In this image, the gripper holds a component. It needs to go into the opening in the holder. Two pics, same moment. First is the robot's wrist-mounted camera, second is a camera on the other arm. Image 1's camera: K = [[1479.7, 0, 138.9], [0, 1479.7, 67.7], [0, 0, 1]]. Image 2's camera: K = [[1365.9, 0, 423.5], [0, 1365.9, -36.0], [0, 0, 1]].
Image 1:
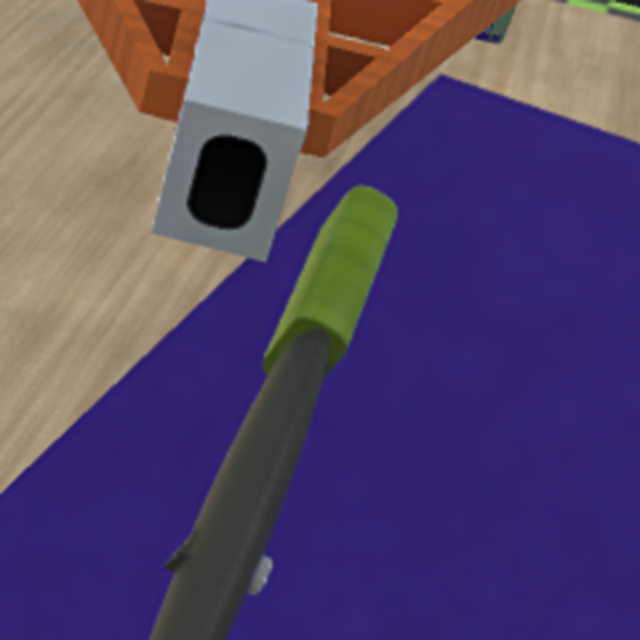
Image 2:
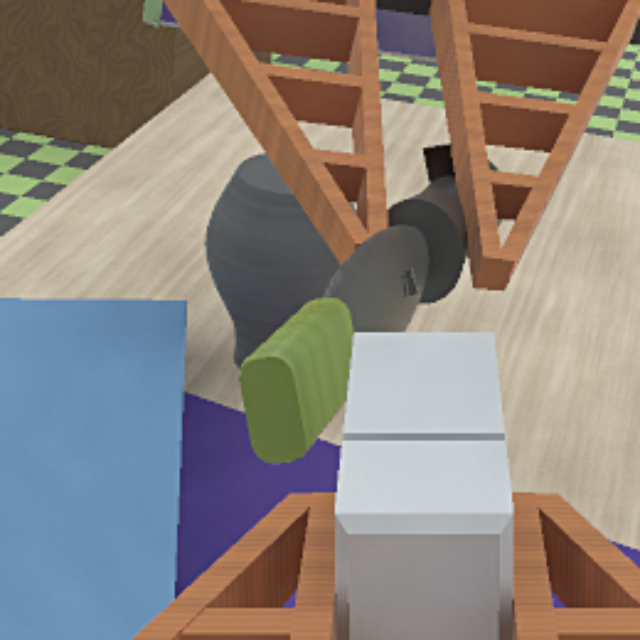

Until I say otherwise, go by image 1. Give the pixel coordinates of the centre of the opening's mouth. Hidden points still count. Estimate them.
[226, 183]
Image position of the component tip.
[359, 221]
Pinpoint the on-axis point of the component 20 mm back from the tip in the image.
[290, 388]
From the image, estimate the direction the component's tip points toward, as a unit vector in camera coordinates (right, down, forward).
[0.37, -0.56, 0.74]
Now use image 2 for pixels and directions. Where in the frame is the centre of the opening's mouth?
[424, 420]
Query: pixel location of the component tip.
[272, 410]
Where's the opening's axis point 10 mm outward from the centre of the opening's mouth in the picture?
[424, 359]
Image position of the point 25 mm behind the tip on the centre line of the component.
[355, 319]
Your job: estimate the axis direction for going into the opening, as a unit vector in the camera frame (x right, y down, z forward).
[0.00, 0.19, -0.98]
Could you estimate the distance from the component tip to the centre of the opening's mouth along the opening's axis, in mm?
1.2 mm
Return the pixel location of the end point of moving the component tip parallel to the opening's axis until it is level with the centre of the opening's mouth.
[270, 417]
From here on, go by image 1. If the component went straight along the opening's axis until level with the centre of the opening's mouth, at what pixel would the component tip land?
[359, 213]
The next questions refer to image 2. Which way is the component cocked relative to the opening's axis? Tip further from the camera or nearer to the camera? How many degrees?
Nearer, 8°
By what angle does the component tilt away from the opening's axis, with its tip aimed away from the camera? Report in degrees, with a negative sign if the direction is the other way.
-8
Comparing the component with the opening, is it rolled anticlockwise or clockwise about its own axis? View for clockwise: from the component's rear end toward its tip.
Clockwise
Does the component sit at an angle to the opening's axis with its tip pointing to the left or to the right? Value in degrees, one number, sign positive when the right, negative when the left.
-13
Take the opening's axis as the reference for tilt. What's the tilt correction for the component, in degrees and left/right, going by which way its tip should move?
13° right
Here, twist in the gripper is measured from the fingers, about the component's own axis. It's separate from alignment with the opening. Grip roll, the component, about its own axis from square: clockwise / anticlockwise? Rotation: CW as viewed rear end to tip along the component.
Clockwise
